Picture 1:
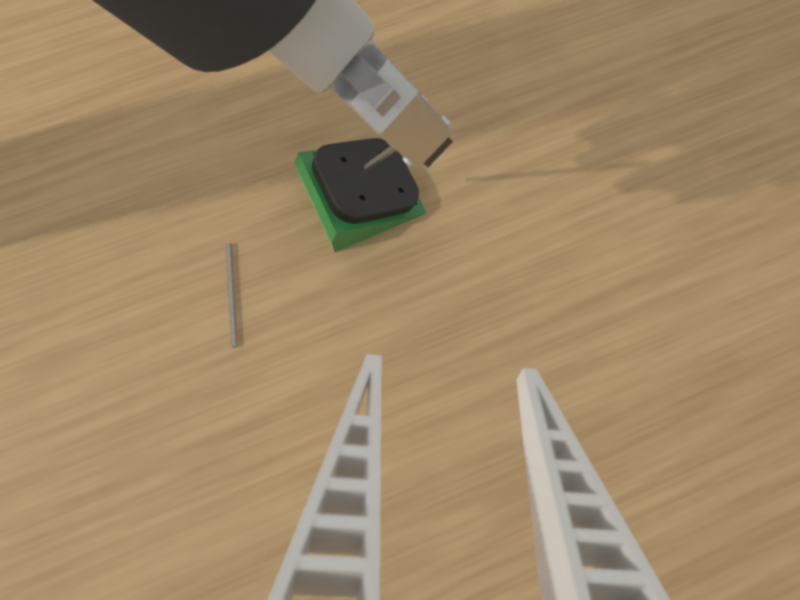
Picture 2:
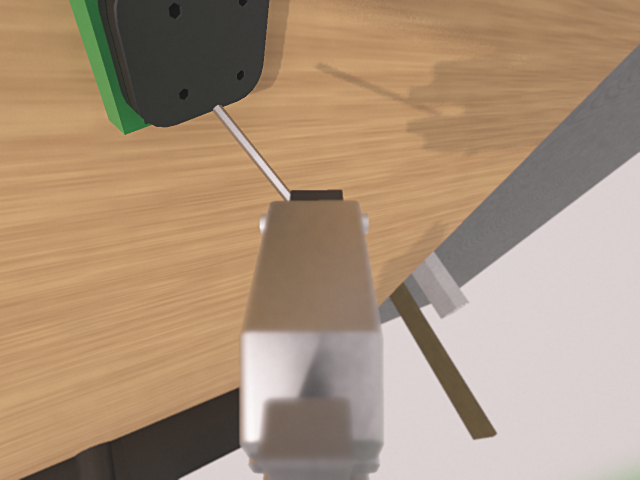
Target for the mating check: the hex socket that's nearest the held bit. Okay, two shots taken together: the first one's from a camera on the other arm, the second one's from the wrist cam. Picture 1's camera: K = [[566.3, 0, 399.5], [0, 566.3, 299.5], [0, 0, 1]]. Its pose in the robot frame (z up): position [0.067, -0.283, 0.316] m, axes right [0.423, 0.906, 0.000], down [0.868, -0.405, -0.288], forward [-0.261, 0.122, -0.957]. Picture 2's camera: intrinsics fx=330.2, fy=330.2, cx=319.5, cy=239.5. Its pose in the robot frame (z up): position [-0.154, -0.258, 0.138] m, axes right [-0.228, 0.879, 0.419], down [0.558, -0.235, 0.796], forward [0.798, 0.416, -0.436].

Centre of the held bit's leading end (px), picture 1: (366, 167)
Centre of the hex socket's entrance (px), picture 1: (362, 197)
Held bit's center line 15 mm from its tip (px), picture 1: (379, 158)
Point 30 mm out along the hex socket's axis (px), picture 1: (380, 164)
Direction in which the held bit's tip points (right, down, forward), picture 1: [-0.49, 0.12, 0.86]
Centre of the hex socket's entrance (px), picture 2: (184, 94)
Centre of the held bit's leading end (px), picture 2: (216, 107)
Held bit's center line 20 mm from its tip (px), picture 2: (255, 155)
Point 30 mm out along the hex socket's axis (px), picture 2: (241, 141)
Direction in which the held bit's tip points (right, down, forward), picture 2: [-0.63, -0.78, -0.05]
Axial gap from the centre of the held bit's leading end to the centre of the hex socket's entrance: 19.1 mm
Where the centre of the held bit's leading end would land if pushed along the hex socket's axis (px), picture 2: (179, 77)
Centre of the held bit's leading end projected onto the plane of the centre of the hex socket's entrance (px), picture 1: (356, 188)
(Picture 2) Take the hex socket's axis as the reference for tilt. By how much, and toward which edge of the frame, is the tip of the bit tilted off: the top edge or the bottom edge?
12° toward the top edge
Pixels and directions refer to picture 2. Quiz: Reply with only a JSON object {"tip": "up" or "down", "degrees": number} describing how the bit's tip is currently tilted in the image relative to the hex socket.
{"tip": "up", "degrees": 12}
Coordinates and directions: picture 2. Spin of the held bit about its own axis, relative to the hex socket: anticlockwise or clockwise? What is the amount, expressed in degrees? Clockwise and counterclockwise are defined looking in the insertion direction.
Can't tell exactly from this view: somewhere between 12 deg clockwise and 18 deg anticlockwise. A closer look or another angle would help.
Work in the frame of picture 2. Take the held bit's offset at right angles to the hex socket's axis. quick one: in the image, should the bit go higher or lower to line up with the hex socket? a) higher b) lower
b
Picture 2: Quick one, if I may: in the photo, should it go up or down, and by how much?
Down, 3.5 mm
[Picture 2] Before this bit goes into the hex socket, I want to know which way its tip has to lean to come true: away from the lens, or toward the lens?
Away from the lens
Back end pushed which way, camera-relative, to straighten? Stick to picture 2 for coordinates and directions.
Toward the camera.
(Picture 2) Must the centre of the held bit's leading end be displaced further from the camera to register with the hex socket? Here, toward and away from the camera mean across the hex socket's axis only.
Yes
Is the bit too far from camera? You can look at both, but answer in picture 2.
No
